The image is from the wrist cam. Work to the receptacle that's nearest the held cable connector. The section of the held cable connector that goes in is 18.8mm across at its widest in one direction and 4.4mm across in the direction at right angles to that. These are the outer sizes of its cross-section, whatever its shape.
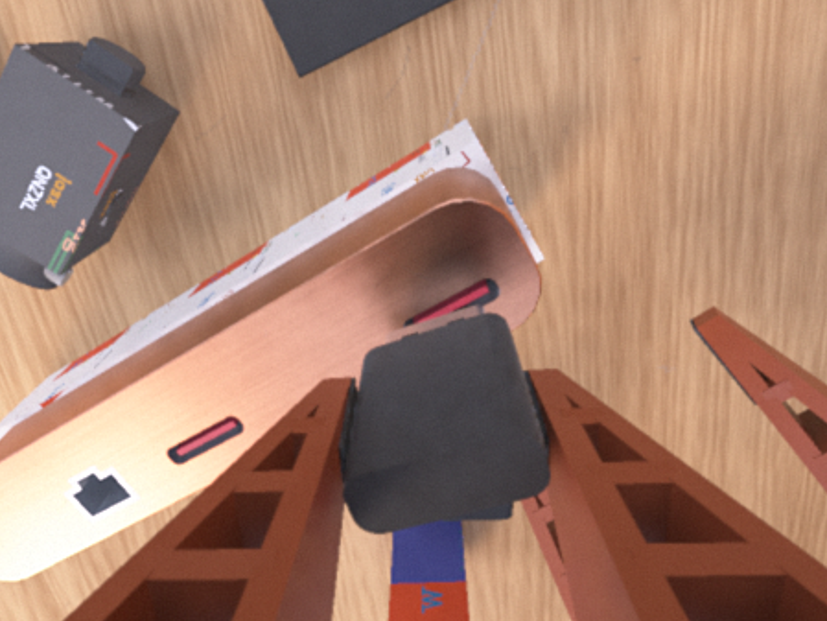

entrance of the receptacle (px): (450, 309)
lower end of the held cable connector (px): (436, 328)
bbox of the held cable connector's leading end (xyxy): [385, 305, 487, 351]
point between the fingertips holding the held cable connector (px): (439, 389)
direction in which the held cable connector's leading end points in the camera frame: [0.08, -0.38, 0.92]
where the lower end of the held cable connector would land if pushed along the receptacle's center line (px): (435, 319)
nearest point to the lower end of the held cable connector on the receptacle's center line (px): (451, 319)
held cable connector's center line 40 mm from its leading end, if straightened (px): (443, 470)

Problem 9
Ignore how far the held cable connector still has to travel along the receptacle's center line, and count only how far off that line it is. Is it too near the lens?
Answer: No

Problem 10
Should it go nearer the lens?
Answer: Yes

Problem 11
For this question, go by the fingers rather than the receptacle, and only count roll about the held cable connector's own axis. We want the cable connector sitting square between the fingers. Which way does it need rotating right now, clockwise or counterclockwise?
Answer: It needs rotating clockwise, by 16°.

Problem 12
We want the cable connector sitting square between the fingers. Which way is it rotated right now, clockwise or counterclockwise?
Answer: Right now it's rotated counterclockwise, by 16°.

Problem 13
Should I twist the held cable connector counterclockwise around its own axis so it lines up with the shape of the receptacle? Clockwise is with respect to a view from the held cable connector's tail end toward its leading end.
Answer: yes
